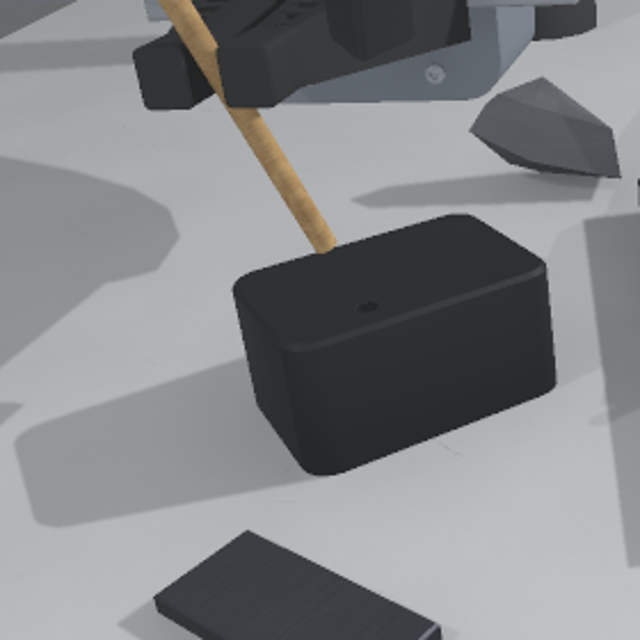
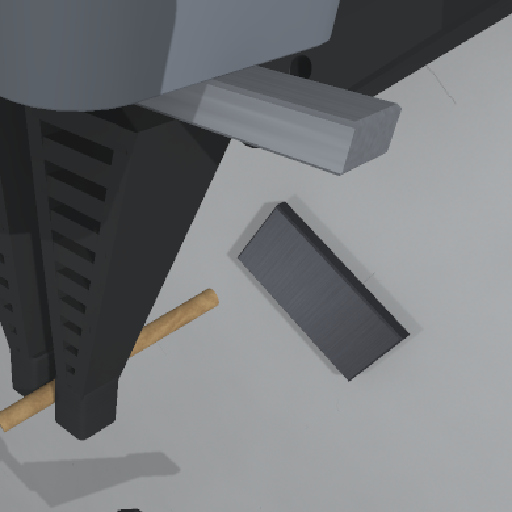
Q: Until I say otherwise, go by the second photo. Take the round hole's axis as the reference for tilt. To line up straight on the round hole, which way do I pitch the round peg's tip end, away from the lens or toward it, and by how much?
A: Away from the lens, 20.2°
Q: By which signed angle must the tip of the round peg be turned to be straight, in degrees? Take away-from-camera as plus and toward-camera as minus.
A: +20.2°
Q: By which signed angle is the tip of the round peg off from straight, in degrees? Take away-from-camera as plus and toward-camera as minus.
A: -20.2°
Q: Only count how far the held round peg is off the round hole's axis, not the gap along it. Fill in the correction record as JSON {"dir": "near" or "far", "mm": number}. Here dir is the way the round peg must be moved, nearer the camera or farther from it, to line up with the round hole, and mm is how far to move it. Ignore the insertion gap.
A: {"dir": "near", "mm": 16.0}
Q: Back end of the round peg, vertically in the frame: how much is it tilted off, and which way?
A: 5.0°, down
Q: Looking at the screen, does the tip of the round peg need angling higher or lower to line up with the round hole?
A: Lower
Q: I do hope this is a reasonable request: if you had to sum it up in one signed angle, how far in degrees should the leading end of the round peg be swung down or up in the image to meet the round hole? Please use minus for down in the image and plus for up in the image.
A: -5.0°
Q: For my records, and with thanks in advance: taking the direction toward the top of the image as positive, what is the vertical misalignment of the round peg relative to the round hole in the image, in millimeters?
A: -40.0 mm
